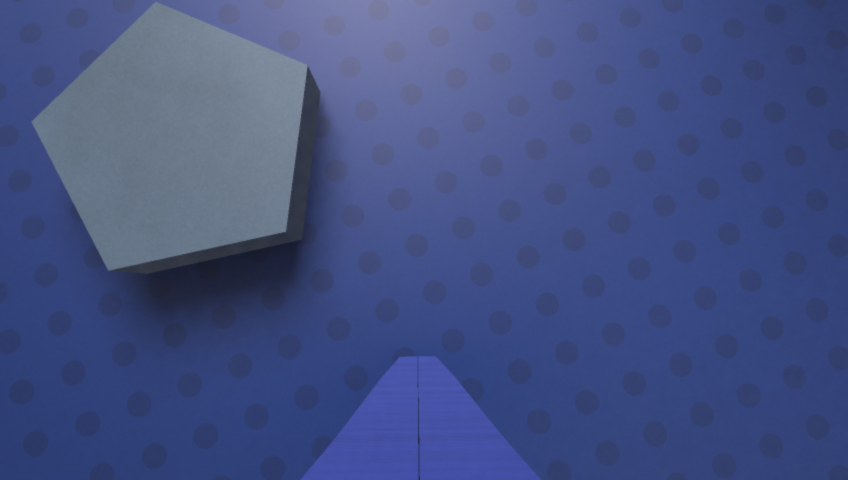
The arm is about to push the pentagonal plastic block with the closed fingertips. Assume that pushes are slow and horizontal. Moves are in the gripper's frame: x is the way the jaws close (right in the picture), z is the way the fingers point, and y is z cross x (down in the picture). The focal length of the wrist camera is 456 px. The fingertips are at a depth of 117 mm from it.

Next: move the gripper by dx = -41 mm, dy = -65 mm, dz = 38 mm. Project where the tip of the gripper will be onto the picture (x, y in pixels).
(264, 88)

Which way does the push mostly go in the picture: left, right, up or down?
up

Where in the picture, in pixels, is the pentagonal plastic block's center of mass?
(193, 145)

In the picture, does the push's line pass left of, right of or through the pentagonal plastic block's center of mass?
Right of it

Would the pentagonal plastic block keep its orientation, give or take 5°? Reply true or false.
false
